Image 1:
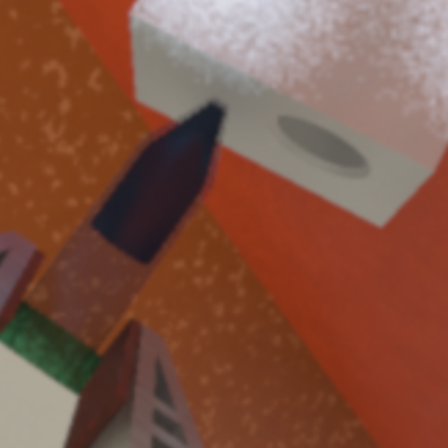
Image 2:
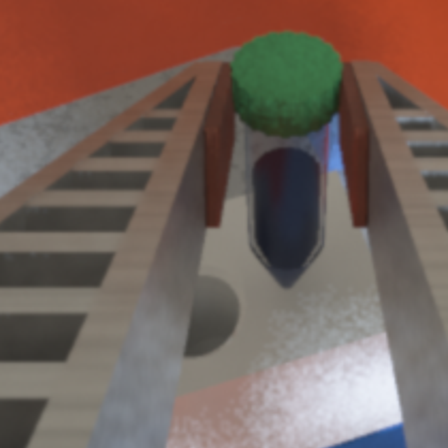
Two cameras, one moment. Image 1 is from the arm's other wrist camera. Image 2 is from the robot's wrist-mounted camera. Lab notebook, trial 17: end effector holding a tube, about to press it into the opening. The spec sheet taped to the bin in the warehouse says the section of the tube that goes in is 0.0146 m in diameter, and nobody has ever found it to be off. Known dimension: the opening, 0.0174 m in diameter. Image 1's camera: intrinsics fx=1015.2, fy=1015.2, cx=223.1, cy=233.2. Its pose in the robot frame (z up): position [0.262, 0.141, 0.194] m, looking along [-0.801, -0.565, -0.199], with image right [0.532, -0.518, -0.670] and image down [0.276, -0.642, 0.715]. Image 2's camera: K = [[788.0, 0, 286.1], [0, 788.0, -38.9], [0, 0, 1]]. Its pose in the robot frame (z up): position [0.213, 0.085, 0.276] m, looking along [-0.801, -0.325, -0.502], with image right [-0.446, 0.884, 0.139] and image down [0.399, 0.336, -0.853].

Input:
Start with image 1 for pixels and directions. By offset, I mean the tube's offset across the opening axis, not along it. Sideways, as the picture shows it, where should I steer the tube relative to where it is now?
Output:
Further right

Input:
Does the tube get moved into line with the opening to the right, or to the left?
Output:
right
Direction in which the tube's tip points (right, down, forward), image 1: [0.56, -0.80, 0.20]
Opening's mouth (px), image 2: (195, 310)
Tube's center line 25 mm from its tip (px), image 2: (286, 193)
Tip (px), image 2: (286, 280)
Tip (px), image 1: (220, 104)
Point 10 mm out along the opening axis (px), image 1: (292, 196)
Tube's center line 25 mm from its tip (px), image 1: (137, 218)
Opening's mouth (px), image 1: (318, 147)
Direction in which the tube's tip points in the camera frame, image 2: [0.00, 0.85, 0.52]
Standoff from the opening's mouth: 1.2 mm

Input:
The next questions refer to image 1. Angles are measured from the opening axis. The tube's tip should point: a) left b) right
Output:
a
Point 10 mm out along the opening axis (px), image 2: (186, 280)
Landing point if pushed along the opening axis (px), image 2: (287, 284)
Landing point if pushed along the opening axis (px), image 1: (223, 98)
